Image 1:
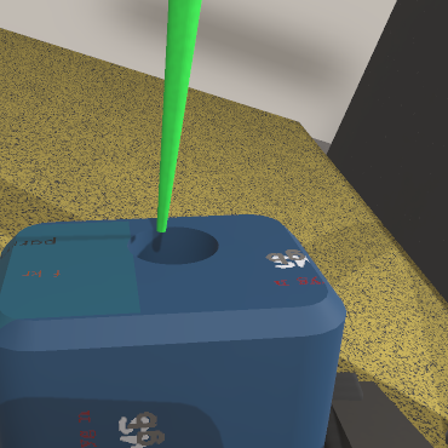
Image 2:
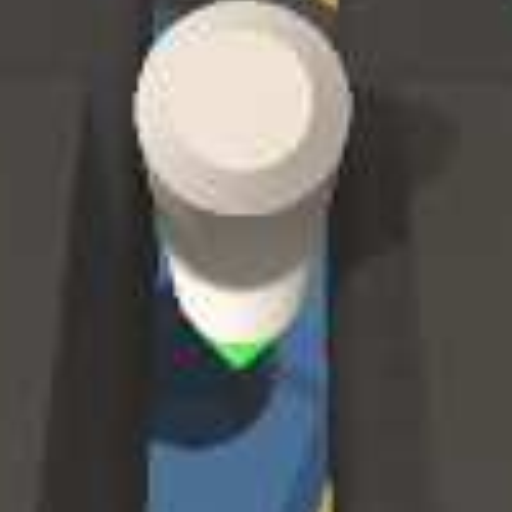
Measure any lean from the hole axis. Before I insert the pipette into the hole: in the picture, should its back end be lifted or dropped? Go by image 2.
Lifted
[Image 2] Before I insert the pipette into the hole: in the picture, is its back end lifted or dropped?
Dropped
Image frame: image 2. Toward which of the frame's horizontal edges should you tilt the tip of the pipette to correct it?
Toward the bottom edge
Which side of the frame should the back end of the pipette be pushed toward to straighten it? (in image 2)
Right
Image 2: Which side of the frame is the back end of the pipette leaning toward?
Left
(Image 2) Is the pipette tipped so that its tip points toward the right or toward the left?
Its tip points toward the right.
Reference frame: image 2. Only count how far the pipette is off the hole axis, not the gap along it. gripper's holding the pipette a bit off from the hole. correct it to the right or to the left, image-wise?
to the left
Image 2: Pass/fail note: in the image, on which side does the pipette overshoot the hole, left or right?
Right
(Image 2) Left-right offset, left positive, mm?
-3 mm
